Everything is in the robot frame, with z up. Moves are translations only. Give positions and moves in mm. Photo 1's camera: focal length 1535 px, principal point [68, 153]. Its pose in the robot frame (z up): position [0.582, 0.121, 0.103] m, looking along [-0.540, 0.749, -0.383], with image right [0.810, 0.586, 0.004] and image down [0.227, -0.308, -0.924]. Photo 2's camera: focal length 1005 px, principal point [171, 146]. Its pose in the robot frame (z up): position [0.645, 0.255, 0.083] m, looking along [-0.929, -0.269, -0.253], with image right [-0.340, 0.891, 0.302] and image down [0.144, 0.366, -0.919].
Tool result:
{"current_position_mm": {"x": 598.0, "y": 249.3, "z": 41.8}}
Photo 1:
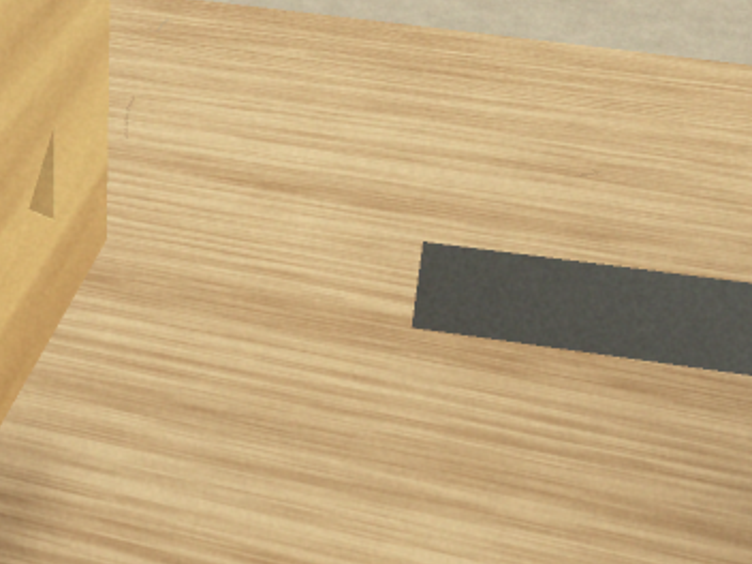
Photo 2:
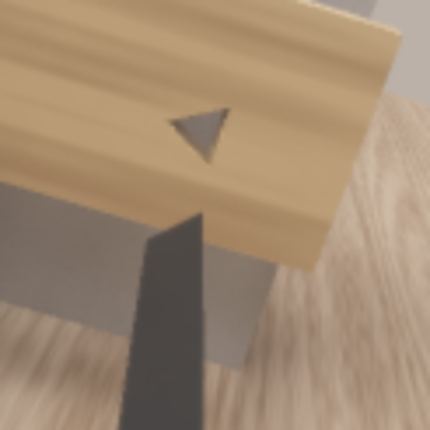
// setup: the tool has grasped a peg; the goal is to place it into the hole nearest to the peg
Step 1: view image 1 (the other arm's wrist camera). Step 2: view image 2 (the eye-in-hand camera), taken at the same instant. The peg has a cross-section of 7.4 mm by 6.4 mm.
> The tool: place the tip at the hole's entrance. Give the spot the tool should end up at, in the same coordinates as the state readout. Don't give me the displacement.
{"x": 567.5, "y": 239.3, "z": 47.0}

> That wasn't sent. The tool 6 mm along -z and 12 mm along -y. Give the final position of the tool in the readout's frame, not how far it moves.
{"x": 598.0, "y": 237.3, "z": 35.8}
